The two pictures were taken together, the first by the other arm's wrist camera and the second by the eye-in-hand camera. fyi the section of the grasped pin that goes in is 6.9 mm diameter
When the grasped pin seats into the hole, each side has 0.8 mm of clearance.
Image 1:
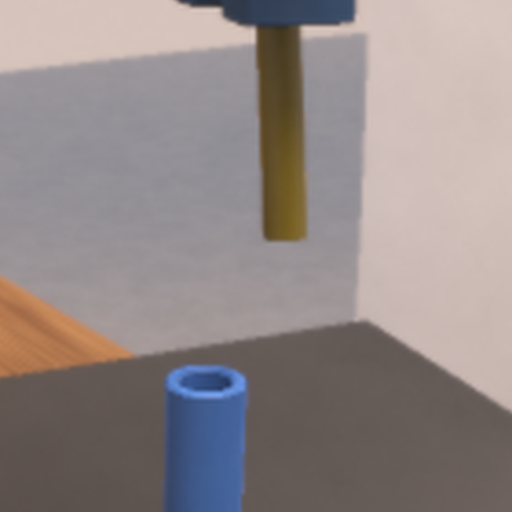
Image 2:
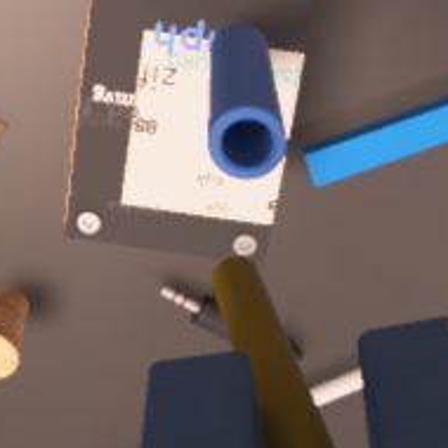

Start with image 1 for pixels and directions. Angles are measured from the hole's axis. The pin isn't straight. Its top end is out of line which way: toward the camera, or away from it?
away
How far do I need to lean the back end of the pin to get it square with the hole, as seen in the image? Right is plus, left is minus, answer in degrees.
3°
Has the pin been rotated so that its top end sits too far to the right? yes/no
no
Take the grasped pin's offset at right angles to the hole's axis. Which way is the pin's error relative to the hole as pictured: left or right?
Right
